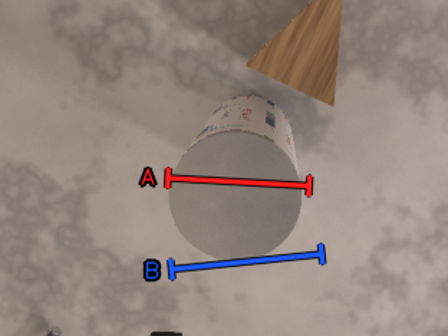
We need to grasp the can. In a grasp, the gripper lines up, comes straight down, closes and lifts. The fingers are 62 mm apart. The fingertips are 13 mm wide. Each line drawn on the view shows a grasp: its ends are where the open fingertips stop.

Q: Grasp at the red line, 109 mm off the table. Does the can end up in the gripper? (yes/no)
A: yes
